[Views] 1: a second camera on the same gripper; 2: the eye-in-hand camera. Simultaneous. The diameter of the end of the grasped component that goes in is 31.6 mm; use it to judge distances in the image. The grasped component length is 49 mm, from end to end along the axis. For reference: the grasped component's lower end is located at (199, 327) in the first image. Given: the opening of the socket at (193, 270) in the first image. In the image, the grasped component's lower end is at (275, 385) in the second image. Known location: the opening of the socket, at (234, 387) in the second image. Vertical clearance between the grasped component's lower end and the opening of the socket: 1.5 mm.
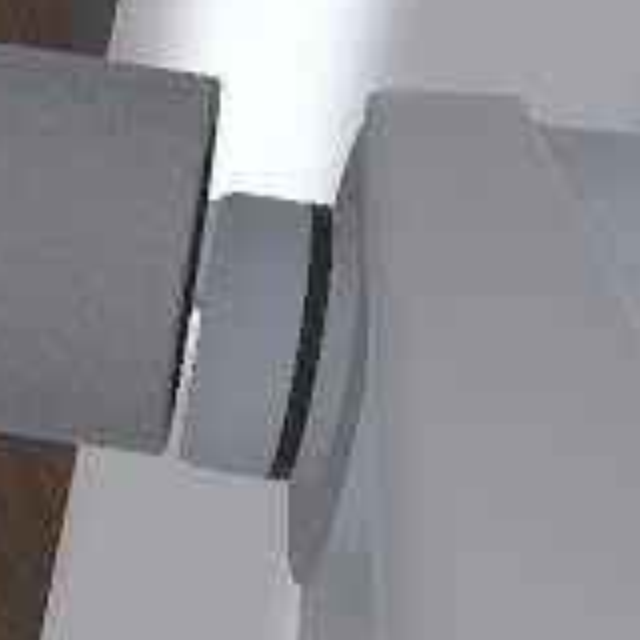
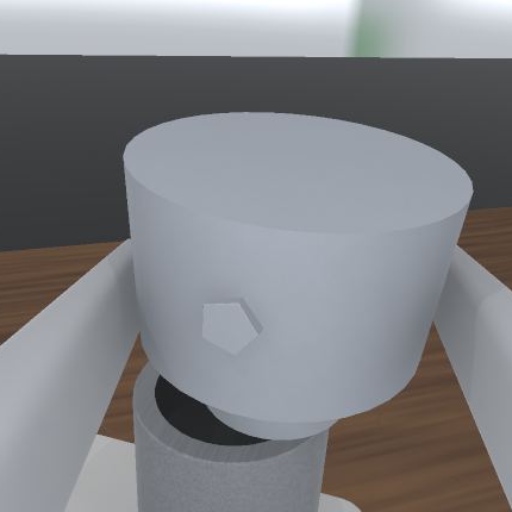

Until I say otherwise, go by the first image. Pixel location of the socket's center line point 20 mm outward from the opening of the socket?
(376, 298)

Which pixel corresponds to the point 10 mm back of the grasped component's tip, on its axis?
(285, 341)

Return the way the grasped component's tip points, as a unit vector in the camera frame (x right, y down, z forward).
[-0.99, -0.16, -0.01]

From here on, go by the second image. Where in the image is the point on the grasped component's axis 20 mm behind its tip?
(284, 302)

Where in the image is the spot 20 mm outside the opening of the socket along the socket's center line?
(238, 305)

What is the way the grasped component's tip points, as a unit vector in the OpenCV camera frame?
[-0.09, 0.90, 0.43]

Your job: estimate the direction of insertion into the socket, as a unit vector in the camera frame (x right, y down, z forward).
[-0.07, 0.90, 0.44]

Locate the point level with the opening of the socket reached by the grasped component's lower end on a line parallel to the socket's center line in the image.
(274, 391)

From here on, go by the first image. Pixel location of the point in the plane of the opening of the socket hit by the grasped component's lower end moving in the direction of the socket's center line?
(186, 325)

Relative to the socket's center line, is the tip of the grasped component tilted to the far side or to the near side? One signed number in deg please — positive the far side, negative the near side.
-1

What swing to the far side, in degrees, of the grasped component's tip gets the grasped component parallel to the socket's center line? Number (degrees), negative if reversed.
1

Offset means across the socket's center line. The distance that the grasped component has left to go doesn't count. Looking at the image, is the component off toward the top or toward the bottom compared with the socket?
It's off toward the bottom of the image.

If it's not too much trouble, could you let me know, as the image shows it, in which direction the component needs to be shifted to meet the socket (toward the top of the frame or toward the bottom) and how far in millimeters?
Toward the top of the frame, 6 mm

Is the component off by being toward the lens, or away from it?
Away from the lens, 6 mm.

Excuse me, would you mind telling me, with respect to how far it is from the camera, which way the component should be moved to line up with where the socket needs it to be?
Nearer the camera

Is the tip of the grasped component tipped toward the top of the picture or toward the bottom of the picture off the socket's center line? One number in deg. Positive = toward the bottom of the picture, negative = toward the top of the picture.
0

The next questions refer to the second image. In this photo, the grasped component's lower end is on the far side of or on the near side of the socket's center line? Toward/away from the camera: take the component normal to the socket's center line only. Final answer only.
near side

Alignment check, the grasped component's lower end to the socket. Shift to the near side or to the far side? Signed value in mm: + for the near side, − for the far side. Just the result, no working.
-1
